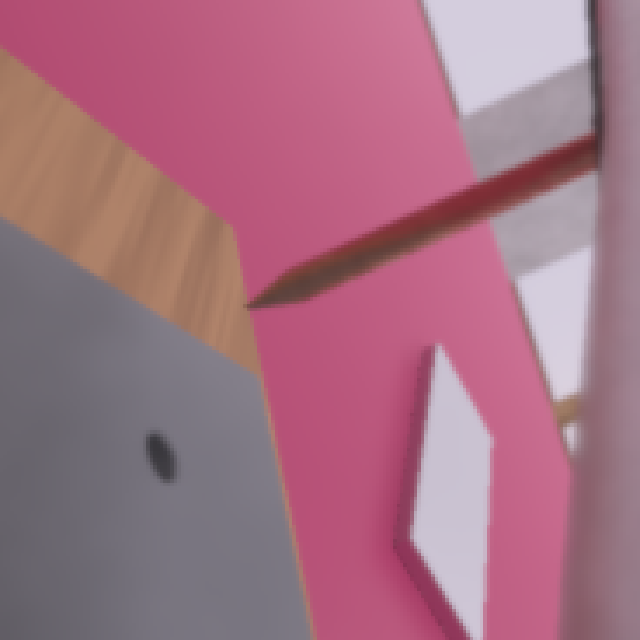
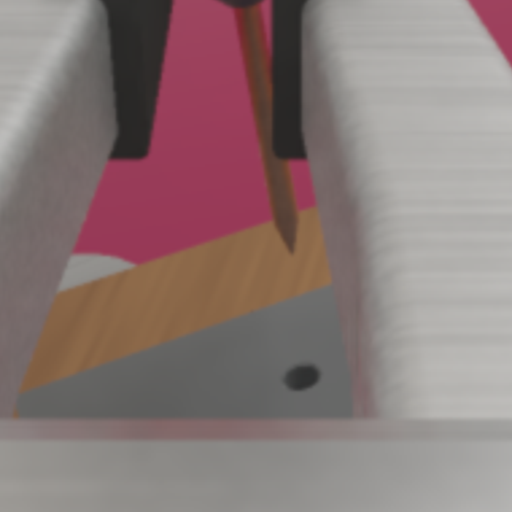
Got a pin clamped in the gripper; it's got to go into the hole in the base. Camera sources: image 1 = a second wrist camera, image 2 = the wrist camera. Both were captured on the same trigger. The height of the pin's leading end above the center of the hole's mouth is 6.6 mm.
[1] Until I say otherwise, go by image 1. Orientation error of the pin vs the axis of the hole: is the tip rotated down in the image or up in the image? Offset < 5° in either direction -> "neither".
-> neither
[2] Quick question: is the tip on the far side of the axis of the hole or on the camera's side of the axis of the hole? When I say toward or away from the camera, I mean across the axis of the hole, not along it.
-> far side
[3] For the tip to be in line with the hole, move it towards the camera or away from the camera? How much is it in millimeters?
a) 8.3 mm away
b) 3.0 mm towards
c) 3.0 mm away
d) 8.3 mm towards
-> d
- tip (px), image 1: [247, 307]
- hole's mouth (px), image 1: [162, 456]
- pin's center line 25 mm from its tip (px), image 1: [553, 169]
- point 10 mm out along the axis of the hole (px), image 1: [290, 400]
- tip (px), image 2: [292, 253]
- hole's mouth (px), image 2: [301, 376]
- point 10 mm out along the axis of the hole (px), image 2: [284, 290]
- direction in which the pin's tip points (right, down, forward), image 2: [0.15, 0.93, 0.34]
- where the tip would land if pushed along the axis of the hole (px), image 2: [302, 306]
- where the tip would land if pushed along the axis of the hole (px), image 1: [170, 342]
